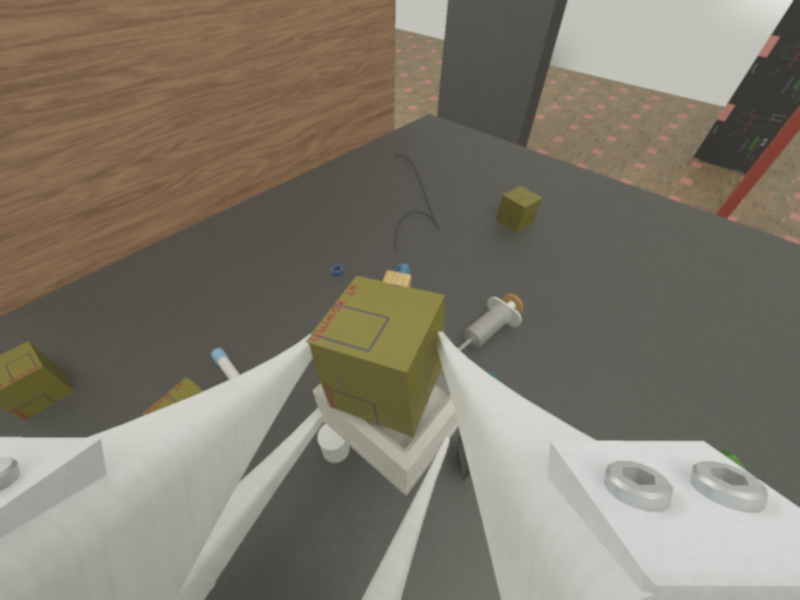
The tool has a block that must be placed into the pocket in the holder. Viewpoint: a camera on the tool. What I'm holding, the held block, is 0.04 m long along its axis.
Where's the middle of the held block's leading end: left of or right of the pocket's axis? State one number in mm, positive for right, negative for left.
-4.0

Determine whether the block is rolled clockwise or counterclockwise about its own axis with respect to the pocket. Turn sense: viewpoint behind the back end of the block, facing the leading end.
counterclockwise

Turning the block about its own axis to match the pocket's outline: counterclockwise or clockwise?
clockwise

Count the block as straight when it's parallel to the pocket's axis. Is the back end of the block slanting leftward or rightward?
It slants leftward.

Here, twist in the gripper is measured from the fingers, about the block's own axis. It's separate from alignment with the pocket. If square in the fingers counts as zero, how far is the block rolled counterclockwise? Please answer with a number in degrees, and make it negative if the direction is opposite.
-23

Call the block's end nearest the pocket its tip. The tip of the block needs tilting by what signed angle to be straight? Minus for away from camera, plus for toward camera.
-4°

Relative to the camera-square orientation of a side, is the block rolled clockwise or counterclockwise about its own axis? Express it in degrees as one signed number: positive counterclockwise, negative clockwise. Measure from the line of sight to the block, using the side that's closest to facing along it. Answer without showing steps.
-32

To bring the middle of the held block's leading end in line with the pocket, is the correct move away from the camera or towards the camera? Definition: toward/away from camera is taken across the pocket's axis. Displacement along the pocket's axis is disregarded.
away

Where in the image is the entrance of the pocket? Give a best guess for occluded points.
(398, 383)

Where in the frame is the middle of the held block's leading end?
(389, 384)

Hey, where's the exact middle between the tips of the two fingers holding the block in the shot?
(378, 339)

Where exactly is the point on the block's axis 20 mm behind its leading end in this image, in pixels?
(384, 354)

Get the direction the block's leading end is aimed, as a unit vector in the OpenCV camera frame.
[0.07, 0.74, 0.67]

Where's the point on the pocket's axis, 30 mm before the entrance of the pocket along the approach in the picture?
(398, 342)

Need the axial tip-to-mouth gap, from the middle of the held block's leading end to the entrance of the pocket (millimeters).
7.0

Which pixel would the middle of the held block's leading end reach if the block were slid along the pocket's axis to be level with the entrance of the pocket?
(389, 392)

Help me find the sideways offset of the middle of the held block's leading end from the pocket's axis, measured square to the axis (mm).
6.0
